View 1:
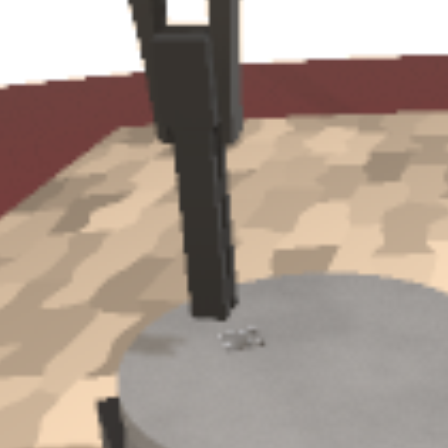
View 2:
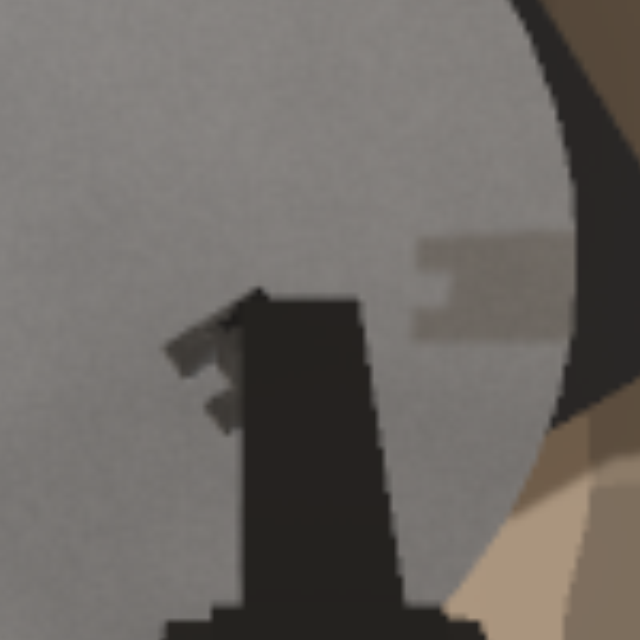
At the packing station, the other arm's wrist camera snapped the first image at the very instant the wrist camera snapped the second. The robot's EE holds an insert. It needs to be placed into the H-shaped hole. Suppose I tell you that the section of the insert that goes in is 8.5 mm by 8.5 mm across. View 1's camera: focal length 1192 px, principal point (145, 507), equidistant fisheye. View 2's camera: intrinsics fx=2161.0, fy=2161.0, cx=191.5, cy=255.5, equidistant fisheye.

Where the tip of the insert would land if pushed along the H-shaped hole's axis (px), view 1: (218, 349)
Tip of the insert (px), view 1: (215, 312)
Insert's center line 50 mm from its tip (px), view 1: (195, 106)

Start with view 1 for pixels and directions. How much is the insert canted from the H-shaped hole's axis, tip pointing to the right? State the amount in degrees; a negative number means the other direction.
0

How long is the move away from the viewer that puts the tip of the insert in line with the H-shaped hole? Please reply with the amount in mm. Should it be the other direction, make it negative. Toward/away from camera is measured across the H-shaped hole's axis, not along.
3.6

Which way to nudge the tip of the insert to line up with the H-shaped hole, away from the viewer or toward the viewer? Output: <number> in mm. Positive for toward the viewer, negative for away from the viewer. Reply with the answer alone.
-3.6
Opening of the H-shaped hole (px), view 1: (241, 340)

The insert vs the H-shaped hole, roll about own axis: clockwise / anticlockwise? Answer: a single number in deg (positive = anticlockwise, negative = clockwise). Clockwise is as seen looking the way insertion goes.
-34

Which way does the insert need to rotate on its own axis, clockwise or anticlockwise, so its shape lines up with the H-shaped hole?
Anticlockwise
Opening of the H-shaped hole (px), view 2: (243, 363)
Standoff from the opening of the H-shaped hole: 10.0 mm
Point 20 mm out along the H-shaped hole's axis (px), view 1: (234, 264)
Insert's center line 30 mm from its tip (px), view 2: (313, 546)
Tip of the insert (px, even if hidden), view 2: (298, 349)

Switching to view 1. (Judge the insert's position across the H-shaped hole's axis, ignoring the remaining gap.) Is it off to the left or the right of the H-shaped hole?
left

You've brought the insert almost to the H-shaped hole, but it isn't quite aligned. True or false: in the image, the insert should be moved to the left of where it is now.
False
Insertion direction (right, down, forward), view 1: [0.11, 0.79, 0.60]
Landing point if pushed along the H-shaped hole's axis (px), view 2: (294, 299)

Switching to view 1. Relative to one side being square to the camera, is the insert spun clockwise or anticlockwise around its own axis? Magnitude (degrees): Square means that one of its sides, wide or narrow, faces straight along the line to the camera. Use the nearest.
Unclear from this view: somewhere between 41° clockwise and 13° anticlockwise. I'd look again from closer, or from another side.
